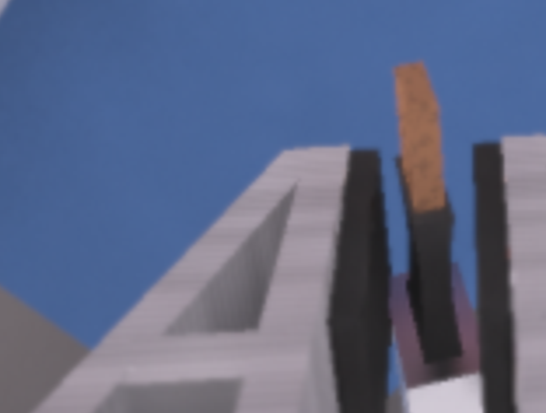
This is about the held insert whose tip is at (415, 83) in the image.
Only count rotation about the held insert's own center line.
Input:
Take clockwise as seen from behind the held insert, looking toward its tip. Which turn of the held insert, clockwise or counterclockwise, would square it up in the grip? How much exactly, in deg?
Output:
12° counterclockwise

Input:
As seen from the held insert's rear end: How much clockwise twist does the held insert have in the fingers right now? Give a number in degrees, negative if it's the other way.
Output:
+12

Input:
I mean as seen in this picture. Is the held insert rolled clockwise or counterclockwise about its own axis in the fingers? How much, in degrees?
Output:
12° counterclockwise

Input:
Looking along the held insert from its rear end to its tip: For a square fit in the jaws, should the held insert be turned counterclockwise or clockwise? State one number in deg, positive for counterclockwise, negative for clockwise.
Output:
+12
